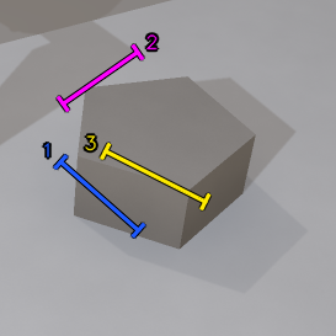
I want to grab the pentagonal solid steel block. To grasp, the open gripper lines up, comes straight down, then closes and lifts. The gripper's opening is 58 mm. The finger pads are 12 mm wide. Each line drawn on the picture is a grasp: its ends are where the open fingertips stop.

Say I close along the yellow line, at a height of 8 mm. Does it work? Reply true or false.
false
